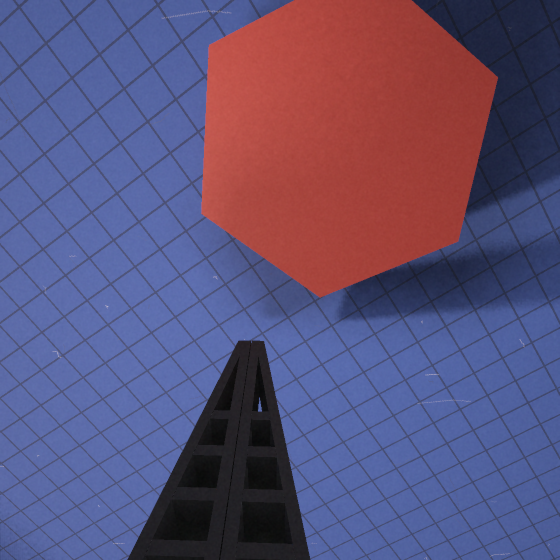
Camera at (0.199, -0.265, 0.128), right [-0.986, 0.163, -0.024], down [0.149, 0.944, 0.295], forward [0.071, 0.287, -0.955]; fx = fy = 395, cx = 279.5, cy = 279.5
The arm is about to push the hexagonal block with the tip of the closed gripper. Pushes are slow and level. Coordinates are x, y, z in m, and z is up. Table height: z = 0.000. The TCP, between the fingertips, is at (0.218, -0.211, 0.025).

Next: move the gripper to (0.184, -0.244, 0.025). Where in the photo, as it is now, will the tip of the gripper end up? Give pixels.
(357, 231)

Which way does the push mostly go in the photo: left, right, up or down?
up

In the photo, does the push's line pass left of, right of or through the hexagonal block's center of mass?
Right of it

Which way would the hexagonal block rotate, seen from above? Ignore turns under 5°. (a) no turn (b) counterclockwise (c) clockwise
b
